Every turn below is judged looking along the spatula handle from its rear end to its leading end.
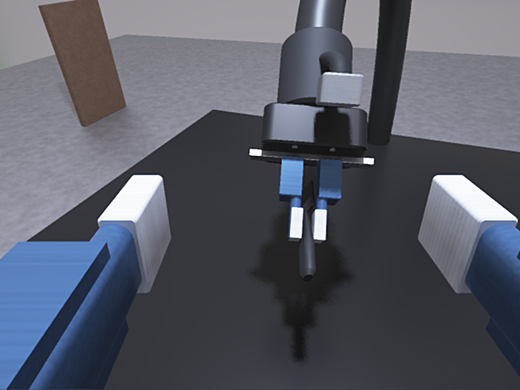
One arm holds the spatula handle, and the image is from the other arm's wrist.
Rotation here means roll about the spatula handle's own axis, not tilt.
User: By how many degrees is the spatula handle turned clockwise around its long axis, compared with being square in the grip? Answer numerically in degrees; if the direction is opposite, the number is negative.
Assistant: -25.0
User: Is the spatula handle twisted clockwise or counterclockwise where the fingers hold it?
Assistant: counterclockwise
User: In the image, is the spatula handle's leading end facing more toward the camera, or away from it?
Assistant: toward
